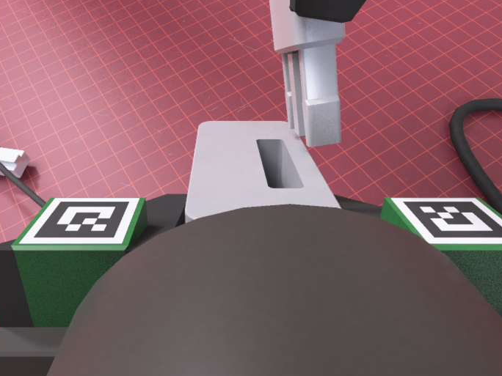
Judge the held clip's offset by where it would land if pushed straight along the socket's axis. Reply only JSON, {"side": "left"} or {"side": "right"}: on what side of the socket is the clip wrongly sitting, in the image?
{"side": "right"}
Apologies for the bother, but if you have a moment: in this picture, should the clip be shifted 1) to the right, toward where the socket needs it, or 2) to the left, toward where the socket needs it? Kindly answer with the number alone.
2
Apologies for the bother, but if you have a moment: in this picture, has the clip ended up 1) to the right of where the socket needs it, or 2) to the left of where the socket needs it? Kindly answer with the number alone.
1
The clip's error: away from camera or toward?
Away from the camera.
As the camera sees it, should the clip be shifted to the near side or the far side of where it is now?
the near side
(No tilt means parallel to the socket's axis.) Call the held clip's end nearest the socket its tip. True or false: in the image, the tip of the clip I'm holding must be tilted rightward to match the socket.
False
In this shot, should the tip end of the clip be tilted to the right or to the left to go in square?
It should be tilted to the left.
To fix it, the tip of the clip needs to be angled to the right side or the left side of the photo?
It needs to be angled to the left side.
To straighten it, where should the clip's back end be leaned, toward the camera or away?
It should be leaned toward the camera.
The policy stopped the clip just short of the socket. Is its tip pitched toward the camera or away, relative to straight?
Its tip is pitched toward the camera.
